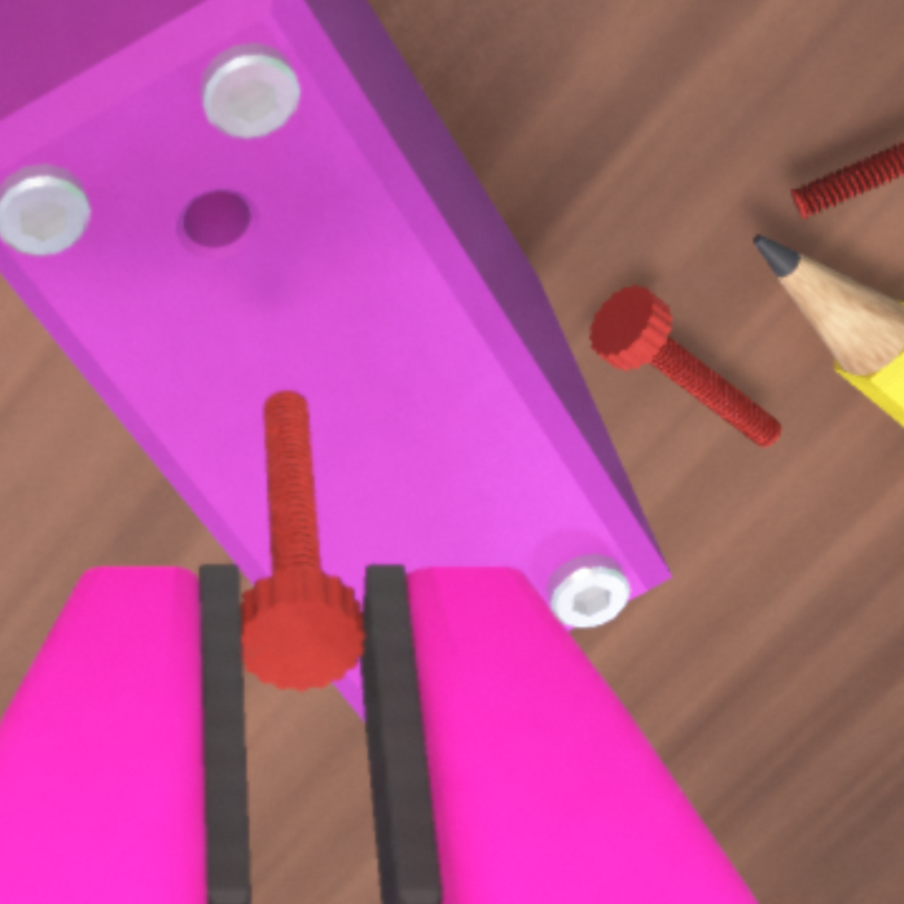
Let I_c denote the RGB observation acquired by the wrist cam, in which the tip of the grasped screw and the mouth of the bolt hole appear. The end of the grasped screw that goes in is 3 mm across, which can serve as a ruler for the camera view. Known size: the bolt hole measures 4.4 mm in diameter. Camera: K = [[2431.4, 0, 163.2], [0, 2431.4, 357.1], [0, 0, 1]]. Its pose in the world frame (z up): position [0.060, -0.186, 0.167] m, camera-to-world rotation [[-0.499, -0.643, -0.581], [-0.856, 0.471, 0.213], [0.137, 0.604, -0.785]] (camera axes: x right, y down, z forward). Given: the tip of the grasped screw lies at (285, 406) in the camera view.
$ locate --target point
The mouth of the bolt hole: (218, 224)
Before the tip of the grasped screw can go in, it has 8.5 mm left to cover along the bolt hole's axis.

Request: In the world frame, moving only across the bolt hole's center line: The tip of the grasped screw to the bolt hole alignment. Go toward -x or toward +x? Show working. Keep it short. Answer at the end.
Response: Move to the right ≈ -1.0 mm, along [-0.28, -0.96, 0.00]
Move further from the camera ≈ -9.0 mm, along [-0.96, 0.28, 0.00]
x: -1.0 × -0.28 + -9.0 × -0.96 = 8.9 mm
So: +x
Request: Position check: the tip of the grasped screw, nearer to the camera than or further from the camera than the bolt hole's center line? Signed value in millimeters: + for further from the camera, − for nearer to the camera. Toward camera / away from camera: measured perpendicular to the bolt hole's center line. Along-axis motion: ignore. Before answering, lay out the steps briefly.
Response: Leading end at (285, 406), bolt hole at (218, 224)
Gap along the axis ≈ 8.5 mm
Pushed straight in, it lands at (263, 327)
Its miss has a component of 110.8 px further from the camera
Scale that way ≈ 12.32 px/mm
Offset = 110.8 / 12.32 = 9.0 mm
So: 9.0
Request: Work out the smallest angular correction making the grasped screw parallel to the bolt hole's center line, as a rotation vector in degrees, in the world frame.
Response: [7, -4, 0]
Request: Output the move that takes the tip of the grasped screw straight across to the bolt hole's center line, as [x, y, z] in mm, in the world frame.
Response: [8.9, -1.6, 0.0]
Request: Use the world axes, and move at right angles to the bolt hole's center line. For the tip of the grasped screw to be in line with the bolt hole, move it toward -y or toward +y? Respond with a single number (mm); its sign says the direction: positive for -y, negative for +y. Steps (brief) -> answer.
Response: Move to the right ≈ -1.0 mm, along [-0.28, -0.96, 0.00]
Move further from the camera ≈ -9.0 mm, along [-0.96, 0.28, 0.00]
y: -1.0 × -0.96 + -9.0 × 0.28 = -1.6 mm
So: 1.6
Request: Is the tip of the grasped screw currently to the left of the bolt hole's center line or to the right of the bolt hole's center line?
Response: right
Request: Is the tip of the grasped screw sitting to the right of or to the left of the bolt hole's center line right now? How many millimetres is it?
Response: 1.0 mm right
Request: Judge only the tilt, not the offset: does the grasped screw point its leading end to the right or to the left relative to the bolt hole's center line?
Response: right
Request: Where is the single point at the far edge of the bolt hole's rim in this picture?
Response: (225, 250)
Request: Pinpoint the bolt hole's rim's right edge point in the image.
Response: (250, 215)
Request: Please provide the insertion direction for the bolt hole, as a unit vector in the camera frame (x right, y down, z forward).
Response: [-0.14, -0.60, 0.79]
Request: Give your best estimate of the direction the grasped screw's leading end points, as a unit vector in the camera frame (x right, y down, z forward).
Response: [0.00, -0.61, 0.79]
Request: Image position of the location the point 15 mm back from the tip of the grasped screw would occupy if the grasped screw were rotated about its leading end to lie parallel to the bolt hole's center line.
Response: (331, 565)
